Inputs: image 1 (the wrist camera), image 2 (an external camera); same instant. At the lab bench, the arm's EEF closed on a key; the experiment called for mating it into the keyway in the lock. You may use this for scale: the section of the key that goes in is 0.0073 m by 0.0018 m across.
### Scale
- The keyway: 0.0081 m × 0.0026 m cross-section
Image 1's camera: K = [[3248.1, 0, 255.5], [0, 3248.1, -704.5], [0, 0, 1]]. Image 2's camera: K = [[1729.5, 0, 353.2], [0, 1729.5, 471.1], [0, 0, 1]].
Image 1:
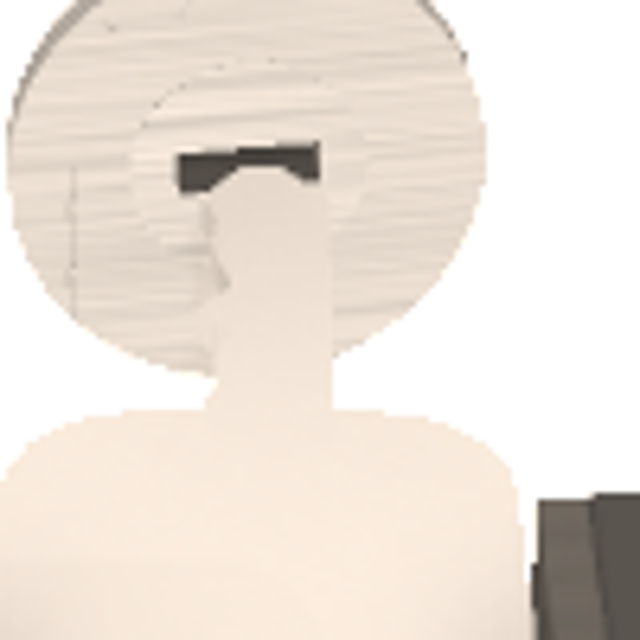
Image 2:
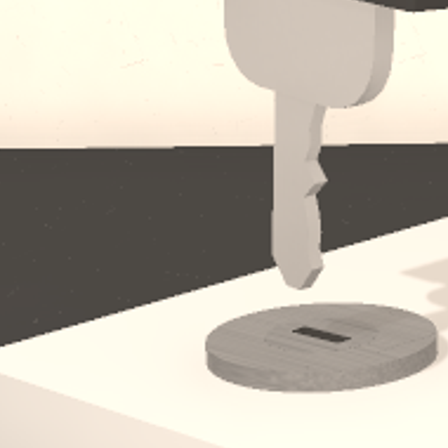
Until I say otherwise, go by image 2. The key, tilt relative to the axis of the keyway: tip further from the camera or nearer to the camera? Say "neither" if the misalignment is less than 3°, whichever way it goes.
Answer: Further

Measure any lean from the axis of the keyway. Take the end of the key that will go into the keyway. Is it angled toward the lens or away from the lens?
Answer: Away from the lens

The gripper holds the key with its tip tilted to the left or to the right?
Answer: The tip is tilted to the left.

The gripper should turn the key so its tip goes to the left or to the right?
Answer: So the tip goes to the right.

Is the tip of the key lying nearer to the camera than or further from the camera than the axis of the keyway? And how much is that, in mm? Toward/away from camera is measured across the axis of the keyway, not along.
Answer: 2.1 mm nearer

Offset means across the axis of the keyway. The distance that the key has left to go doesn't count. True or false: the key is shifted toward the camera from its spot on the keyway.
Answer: True
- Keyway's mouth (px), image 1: [248, 168]
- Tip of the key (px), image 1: [260, 182]
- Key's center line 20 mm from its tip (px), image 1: [258, 411]
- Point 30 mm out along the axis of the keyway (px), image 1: [313, 508]
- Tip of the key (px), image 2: [298, 286]
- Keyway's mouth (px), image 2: [321, 335]
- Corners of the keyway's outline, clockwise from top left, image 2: [289, 331], [305, 326], [353, 338], [337, 343]
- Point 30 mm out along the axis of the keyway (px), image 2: [307, 74]
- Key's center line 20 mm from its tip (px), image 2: [303, 112]
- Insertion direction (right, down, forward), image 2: [0.04, 0.93, 0.37]
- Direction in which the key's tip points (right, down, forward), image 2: [-0.04, 0.90, 0.44]
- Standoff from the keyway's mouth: 6.6 mm
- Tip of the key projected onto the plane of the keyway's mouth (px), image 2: [302, 341]
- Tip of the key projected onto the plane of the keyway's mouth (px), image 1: [247, 119]
